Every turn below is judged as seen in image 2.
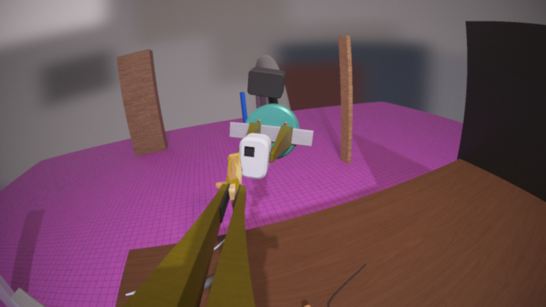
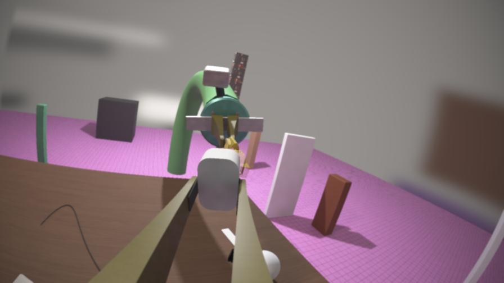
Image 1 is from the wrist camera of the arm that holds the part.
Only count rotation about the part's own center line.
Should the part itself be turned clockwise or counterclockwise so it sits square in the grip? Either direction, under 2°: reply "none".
counterclockwise
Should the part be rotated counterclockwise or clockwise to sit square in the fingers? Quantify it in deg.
counterclockwise, 12°
